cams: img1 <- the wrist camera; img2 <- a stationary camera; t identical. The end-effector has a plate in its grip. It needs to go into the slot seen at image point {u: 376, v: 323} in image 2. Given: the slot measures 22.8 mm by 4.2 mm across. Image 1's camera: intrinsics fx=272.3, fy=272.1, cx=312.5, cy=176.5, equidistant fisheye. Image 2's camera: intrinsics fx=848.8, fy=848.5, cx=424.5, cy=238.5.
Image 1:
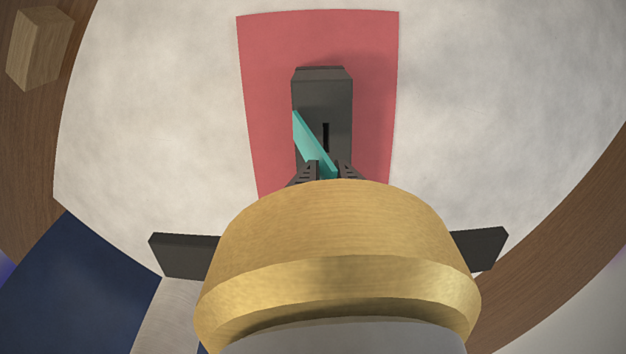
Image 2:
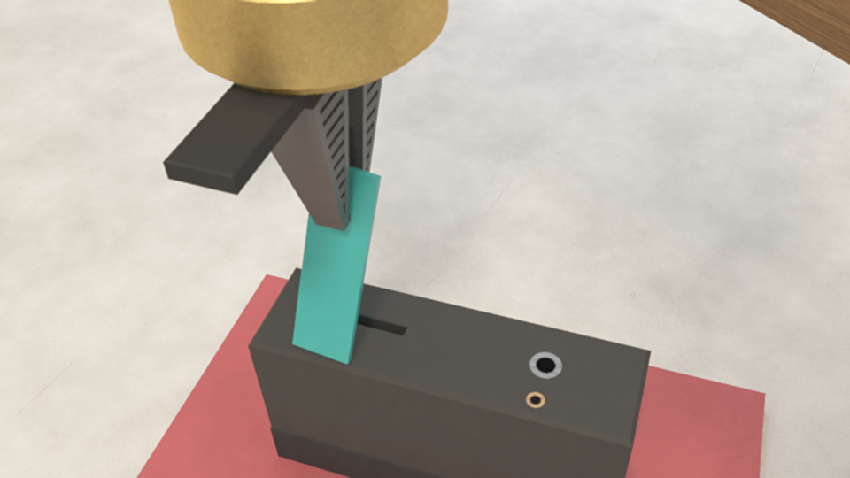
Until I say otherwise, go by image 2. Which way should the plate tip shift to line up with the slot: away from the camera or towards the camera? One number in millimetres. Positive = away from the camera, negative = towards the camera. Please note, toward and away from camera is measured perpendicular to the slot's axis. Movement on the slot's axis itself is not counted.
+12.5

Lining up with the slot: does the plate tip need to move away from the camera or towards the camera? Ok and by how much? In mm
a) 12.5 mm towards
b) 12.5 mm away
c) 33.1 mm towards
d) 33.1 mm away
b
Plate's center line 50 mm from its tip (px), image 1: (318,163)
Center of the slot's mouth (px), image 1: (326,138)
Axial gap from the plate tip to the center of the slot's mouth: 4.1 mm
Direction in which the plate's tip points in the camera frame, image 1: [-0.30, -0.56, 0.77]
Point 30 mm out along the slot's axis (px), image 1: (328,156)
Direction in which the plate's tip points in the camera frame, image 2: [-0.17, 0.85, 0.49]
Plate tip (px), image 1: (294,124)
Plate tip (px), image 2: (321,352)
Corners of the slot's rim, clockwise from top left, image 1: (322,123), (328,122), (329,152), (323,152)
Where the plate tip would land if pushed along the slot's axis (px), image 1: (295,122)

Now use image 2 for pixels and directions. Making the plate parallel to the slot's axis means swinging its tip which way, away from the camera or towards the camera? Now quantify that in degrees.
Away, 12°
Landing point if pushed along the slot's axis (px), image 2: (322,359)

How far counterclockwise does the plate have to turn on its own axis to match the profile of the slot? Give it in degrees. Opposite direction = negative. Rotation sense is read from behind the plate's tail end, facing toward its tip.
+1
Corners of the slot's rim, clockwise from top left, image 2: (349,312), (407,326), (403,334), (345,320)
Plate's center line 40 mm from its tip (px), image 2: (335,256)
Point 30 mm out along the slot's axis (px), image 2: (369,267)
